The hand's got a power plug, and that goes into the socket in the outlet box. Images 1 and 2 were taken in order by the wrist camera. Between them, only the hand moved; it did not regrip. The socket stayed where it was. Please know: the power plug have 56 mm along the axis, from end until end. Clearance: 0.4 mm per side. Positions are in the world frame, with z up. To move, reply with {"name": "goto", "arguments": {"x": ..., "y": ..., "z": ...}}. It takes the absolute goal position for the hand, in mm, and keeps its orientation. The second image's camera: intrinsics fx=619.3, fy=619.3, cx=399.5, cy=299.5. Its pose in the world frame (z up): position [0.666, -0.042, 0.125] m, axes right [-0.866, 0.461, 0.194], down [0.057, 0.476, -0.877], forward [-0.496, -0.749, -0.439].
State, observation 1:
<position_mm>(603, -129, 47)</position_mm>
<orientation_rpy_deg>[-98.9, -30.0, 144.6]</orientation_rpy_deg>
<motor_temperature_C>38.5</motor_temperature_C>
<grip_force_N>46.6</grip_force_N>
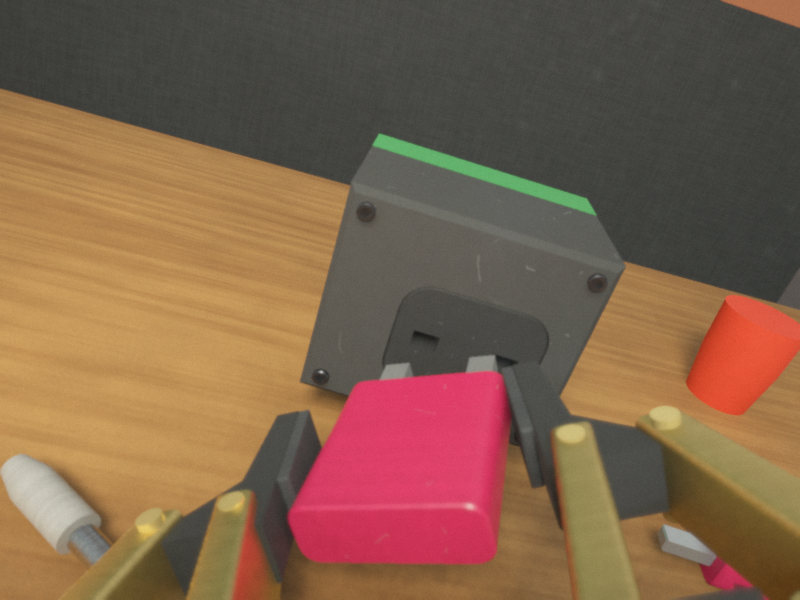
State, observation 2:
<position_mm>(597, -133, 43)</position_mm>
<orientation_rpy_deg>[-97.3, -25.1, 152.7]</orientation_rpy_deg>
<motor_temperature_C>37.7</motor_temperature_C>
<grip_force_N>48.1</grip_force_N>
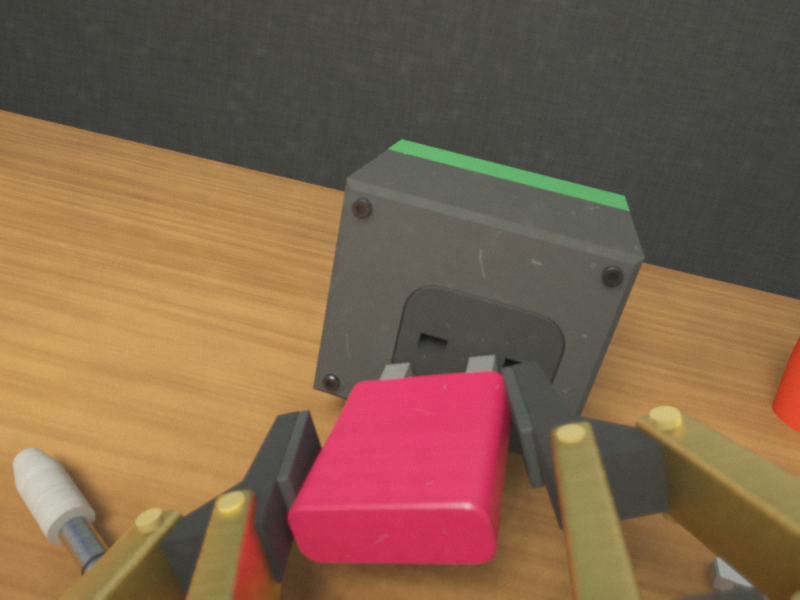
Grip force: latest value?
48.1 N
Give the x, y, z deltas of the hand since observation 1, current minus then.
(-6, -4, -4)
